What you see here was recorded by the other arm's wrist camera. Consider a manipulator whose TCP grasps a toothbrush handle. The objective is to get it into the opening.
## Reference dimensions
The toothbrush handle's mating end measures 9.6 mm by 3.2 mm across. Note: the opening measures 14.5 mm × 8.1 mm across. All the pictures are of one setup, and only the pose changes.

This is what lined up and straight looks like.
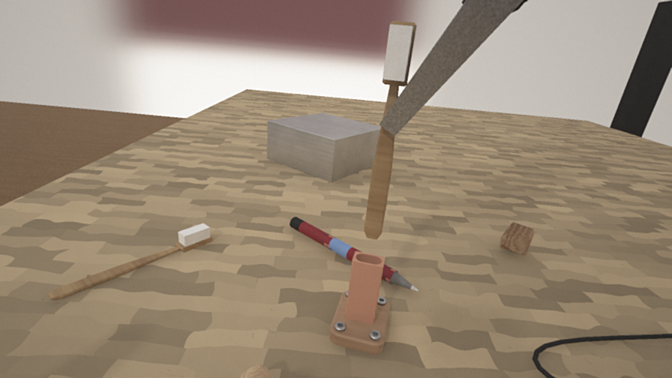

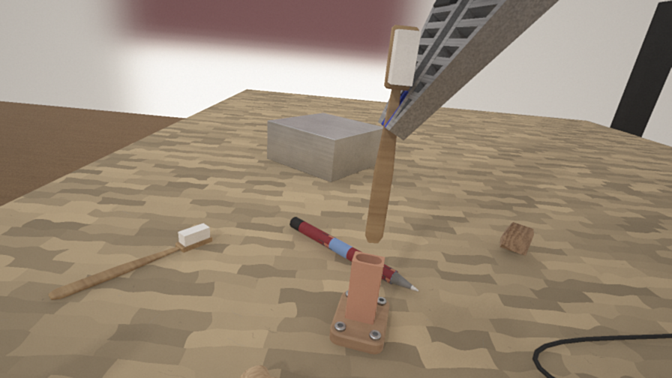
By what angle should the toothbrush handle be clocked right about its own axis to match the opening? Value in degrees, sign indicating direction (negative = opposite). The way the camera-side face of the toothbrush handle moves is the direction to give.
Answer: -14
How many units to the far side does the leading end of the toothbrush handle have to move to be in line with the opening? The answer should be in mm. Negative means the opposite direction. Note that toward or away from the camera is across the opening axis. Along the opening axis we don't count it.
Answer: 1
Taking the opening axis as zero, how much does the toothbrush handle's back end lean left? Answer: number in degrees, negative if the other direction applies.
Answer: 0

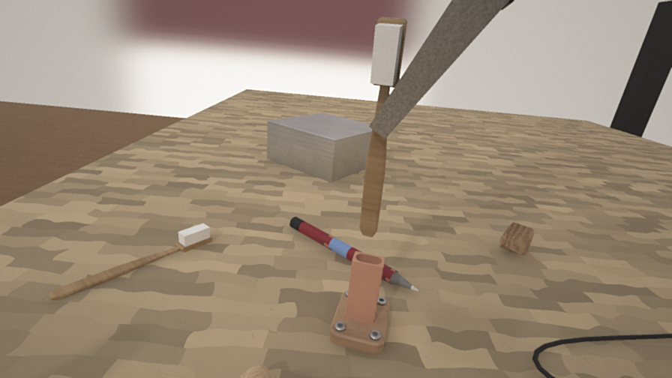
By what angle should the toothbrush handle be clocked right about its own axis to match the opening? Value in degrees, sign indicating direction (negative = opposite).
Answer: 2
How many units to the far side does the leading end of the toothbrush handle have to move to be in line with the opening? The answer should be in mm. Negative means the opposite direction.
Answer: 0
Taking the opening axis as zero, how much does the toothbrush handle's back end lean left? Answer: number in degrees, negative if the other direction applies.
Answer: 1

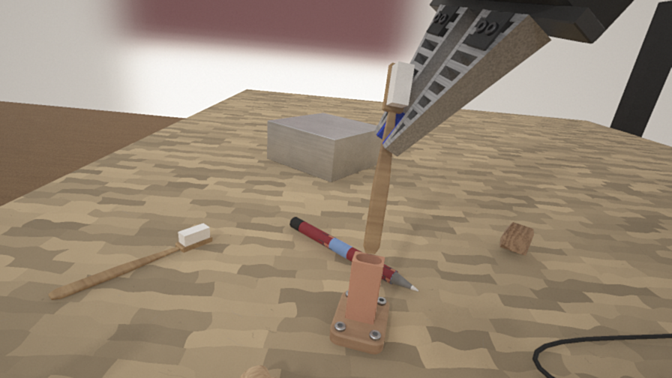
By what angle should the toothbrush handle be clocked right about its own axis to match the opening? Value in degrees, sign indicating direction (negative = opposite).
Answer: -22
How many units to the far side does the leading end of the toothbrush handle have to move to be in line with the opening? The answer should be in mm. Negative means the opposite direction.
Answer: -5
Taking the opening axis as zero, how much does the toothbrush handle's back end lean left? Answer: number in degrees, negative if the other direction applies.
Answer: 0

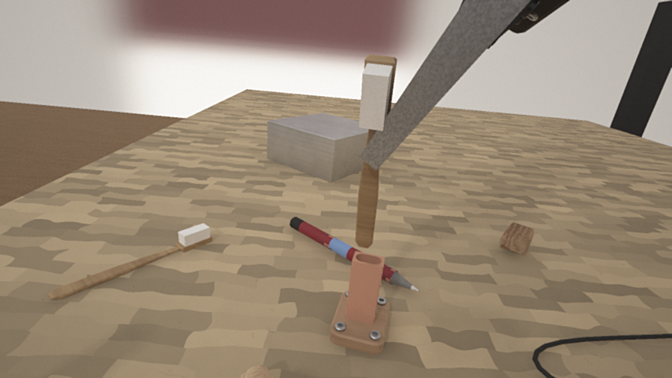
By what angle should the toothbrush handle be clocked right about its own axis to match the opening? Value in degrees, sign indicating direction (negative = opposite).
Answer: 0
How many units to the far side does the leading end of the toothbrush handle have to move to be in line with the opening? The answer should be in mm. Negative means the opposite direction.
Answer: -3
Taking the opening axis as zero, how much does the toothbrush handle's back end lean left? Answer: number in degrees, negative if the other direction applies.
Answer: 1

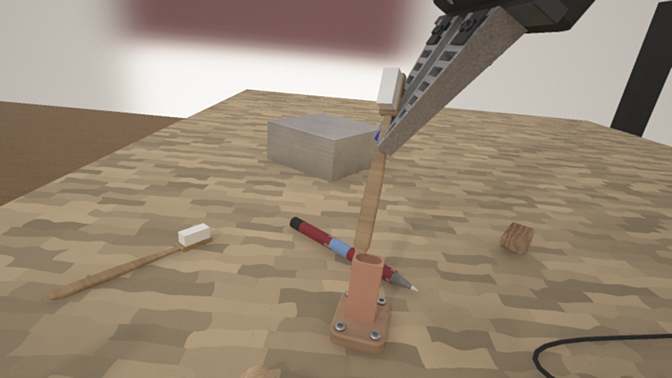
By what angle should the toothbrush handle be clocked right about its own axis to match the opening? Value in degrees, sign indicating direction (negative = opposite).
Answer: 15
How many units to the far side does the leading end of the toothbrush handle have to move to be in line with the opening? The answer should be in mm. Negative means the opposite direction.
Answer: -1
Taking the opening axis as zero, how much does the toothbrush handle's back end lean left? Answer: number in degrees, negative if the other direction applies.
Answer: -4

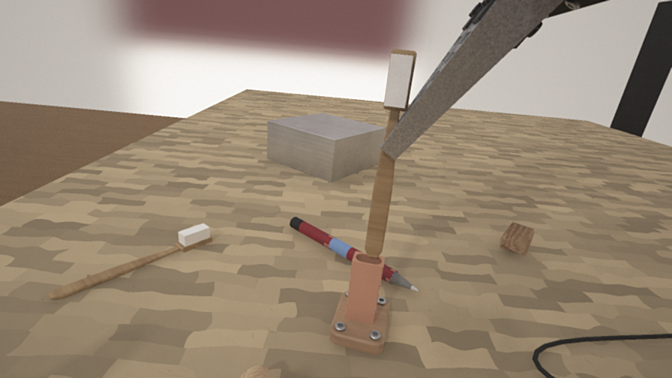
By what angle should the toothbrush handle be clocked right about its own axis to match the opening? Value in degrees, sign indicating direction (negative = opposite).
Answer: 0
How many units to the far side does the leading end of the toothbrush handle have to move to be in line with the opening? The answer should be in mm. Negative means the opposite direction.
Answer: 0
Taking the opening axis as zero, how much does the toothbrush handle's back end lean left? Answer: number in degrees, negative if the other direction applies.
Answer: 0

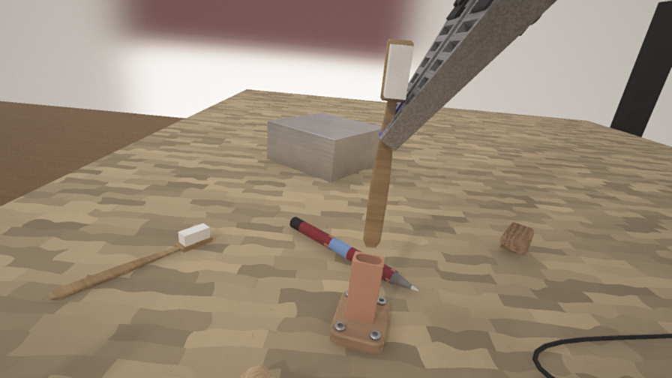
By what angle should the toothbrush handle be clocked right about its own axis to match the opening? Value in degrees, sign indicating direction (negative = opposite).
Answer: -10
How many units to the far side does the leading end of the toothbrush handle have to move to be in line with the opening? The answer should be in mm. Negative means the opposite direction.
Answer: -3
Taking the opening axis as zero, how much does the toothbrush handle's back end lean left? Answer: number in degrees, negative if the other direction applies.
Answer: 0
